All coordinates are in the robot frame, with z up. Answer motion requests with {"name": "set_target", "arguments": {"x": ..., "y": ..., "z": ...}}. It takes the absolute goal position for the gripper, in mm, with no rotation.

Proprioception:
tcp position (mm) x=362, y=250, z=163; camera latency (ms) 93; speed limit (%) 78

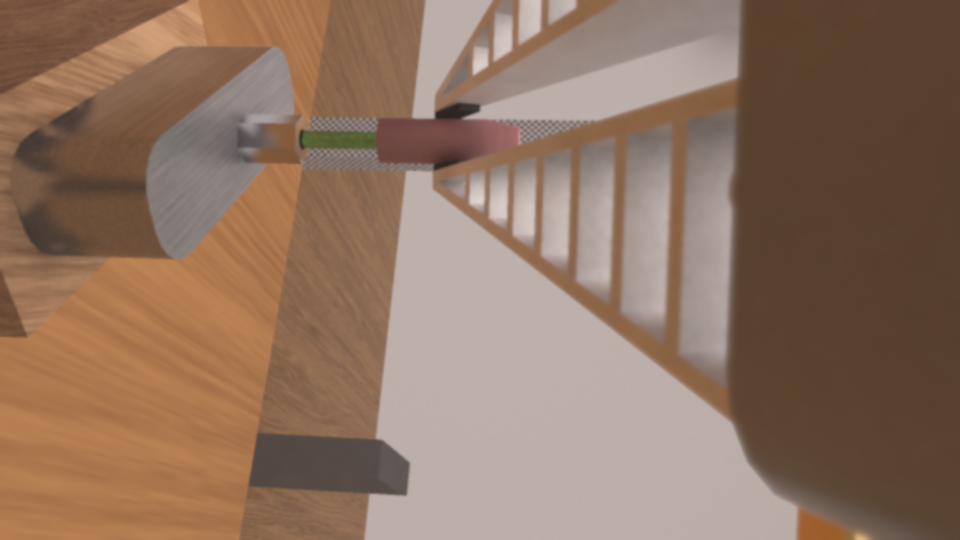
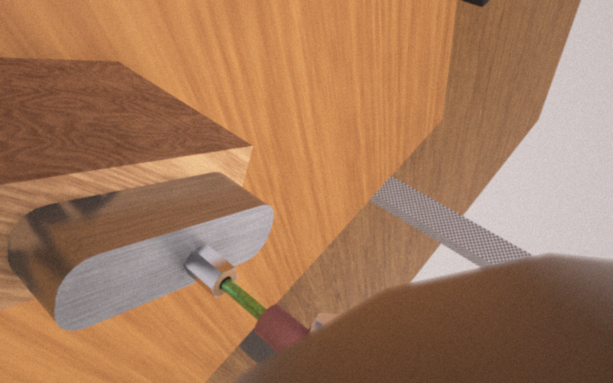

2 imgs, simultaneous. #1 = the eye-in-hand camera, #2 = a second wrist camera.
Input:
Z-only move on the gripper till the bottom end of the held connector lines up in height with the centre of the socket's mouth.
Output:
{"name": "set_target", "arguments": {"x": 362, "y": 250, "z": 163}}
